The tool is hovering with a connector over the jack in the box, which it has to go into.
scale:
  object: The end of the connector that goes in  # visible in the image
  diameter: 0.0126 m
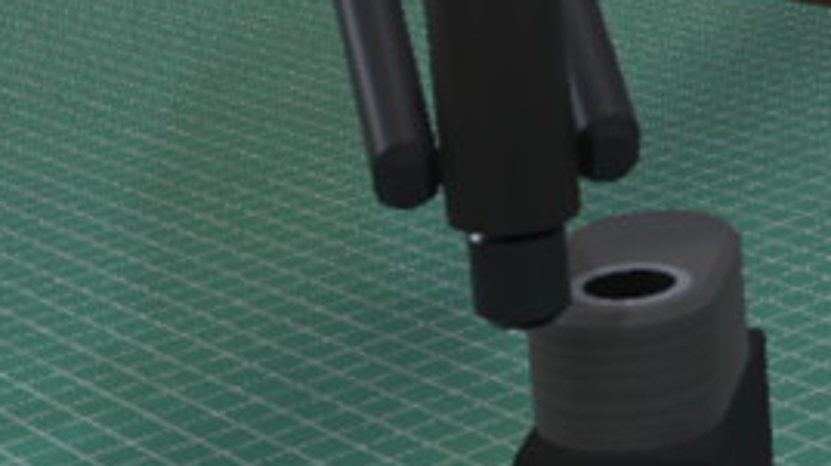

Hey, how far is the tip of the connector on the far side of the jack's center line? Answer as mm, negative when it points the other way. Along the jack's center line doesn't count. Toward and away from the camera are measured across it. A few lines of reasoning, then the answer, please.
Tip at [524, 318], jack at [629, 284]
Gap along the axis ≈ 3.0 mm
Pushed straight in, it lands at [526, 340]
Its miss has a component of 46.0 px nearer to the camera
Scale that way ≈ 2.55 px/mm
Offset = 46.0 / 2.55 = 18.0 mm
Answer: -18.0

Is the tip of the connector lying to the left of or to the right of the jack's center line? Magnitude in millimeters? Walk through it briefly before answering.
Tip at [524, 318], jack at [629, 284]
Gap along the axis ≈ 3.0 mm
Pushed straight in, it lands at [526, 340]
Its miss has a component of 107.4 px to the left
Scale that way ≈ 7.63 px/mm
Offset = 107.4 / 7.63 = 14.1 mm
Answer: 14.1 mm left

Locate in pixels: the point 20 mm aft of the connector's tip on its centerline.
[509, 168]

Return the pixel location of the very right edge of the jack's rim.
[676, 280]

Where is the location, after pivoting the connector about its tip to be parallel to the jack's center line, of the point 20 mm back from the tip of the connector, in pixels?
[509, 168]
